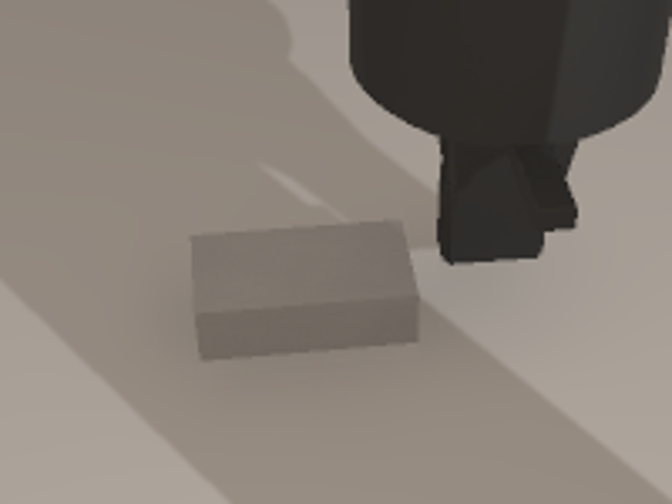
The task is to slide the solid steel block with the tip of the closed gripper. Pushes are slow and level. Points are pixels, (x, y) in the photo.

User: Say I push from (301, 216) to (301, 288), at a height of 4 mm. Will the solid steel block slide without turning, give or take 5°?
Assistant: Yes.
